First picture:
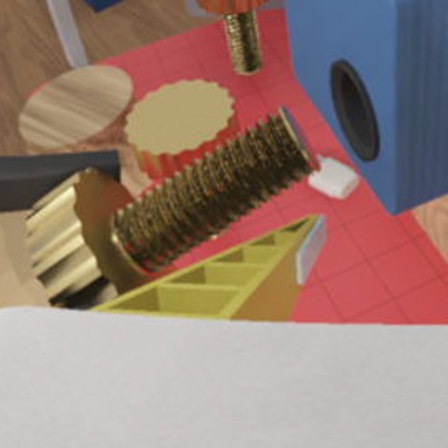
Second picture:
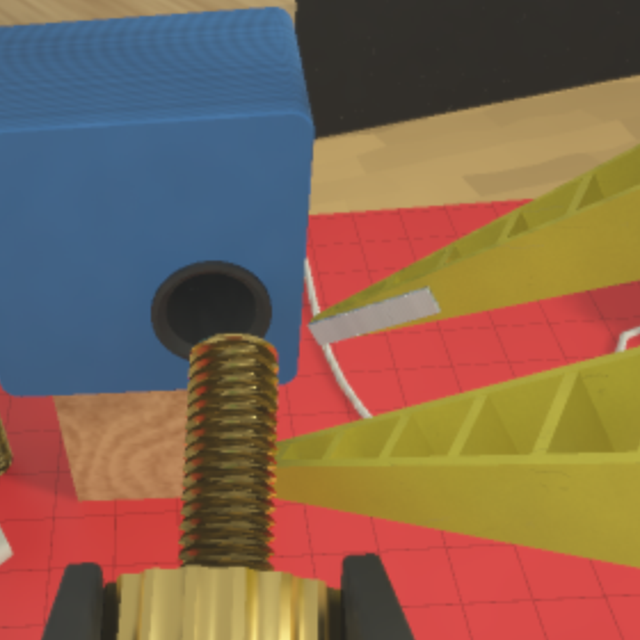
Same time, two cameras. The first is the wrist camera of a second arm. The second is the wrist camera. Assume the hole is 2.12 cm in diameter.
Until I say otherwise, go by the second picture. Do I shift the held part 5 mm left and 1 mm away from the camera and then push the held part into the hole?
No. Swing the held part's tail end 5° right and 21° toward the camera, pivoting on its tip. Then make that move, and guide it straight in.
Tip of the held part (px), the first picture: x=302, y=137
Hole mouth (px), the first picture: x=350, y=112
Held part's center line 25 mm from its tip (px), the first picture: x=219, y=188
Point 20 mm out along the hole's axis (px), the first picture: x=279, y=136
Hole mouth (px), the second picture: x=211, y=317
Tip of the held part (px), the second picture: x=234, y=354
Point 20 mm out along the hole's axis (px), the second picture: x=213, y=375
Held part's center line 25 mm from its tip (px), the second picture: x=229, y=460
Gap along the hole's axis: 15 mm
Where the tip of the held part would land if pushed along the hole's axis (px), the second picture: x=231, y=310
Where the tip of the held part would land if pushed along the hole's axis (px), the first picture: x=357, y=118
